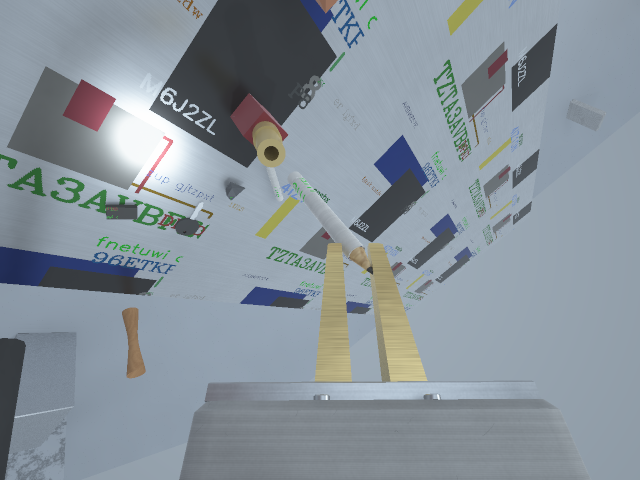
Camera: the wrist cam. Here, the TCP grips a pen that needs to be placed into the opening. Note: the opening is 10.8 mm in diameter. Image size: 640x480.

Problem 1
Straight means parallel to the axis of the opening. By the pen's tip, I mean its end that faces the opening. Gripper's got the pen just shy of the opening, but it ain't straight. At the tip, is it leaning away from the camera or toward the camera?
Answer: Toward
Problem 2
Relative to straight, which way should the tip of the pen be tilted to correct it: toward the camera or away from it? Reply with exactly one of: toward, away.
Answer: away
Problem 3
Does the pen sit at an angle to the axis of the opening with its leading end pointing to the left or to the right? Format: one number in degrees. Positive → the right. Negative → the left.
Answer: -11
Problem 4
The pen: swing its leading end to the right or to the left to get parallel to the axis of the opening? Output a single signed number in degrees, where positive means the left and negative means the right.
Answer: -11
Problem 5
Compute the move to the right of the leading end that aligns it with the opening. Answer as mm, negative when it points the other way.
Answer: -8.6
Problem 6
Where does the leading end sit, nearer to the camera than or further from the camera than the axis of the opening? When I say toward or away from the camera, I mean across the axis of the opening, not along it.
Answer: Further
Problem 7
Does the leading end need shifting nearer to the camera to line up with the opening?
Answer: Yes
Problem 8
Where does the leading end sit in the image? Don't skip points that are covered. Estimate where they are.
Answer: (293, 177)
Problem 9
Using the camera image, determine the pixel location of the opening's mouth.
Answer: (271, 153)
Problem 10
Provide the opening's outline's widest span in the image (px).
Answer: 15 px
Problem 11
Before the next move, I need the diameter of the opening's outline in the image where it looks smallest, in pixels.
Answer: 15 px
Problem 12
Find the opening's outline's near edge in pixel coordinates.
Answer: (268, 146)
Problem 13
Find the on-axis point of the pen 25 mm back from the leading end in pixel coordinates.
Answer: (309, 196)
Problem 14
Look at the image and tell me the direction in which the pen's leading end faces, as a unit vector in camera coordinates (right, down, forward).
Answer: [-0.45, -0.62, 0.64]
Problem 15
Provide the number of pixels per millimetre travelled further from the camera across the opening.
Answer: 1.4
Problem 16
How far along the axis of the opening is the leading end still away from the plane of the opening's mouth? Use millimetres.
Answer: Hard to tell from nearly end-on: about 16 to 39 mm. A look from the side would help.
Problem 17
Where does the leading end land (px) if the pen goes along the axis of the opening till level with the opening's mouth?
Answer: (287, 163)
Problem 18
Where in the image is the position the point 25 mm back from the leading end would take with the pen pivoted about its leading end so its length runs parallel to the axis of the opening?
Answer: (299, 191)
